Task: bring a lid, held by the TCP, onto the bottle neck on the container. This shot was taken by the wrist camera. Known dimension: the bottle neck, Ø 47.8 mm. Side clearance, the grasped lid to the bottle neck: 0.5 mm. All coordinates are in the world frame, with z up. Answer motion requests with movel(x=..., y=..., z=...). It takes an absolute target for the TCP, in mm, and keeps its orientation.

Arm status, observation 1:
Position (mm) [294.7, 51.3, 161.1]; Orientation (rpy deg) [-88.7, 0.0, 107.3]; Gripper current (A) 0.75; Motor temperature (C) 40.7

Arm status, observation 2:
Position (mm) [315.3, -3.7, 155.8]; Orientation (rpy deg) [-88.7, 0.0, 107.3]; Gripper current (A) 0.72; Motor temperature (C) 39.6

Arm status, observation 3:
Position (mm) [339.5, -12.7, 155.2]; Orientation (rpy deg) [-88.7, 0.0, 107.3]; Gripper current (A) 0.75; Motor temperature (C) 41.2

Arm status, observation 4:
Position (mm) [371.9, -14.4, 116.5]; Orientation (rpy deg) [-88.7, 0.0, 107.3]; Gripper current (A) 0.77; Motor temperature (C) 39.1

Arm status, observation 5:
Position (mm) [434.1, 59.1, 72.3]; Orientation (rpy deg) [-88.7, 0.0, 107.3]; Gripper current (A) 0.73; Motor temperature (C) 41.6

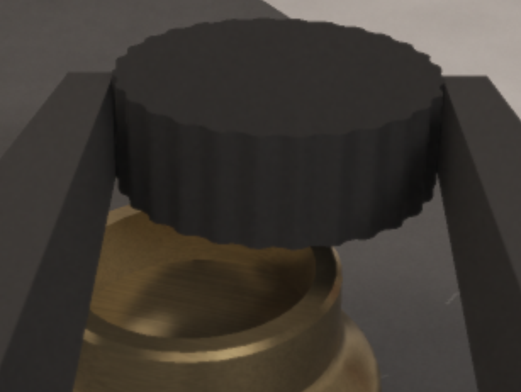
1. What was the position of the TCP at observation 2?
[315.3, -3.7, 155.8]
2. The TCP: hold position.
movel(x=434.1, y=59.1, z=72.3)
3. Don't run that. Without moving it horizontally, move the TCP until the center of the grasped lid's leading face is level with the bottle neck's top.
movel(x=434.1, y=59.1, z=62.6)
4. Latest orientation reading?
[-88.7, 0.0, 107.3]
